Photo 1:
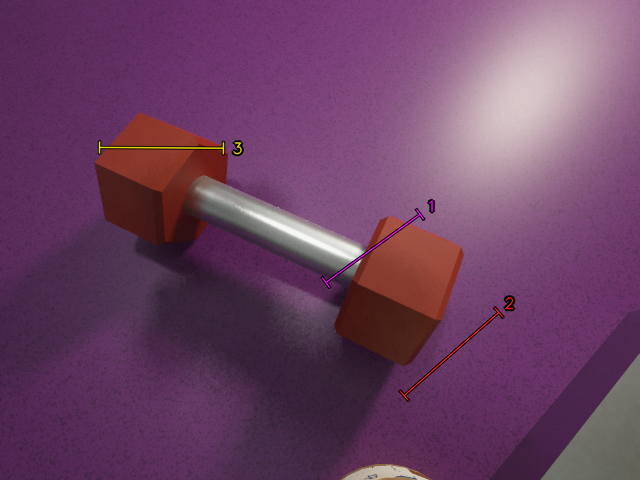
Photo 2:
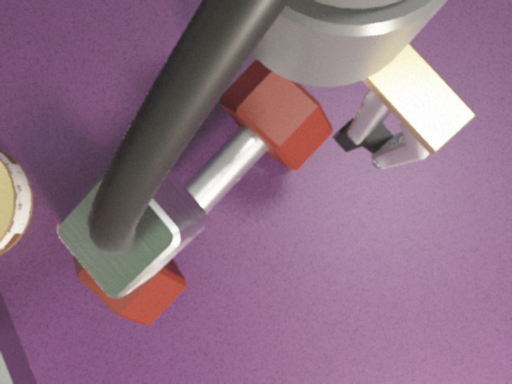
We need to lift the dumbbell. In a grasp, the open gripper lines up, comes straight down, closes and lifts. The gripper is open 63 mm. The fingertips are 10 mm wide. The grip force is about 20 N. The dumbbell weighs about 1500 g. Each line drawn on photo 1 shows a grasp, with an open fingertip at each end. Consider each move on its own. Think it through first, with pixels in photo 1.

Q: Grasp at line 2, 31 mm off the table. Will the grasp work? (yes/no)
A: Open fingertips: [404, 395] and [498, 312]
Way in: clear.
Between the pads: nothing. They close 4 mm to the side of it.
Answer: no

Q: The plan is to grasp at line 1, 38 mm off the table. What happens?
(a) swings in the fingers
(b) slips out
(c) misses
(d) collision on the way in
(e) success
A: Open fingertips: [325, 282] and [420, 214]
Way in: clear.
The fingers overlap it by 23 mm from their tips.
They meet a corner or a slope.
That's too steep for friction to hold.
Answer: b
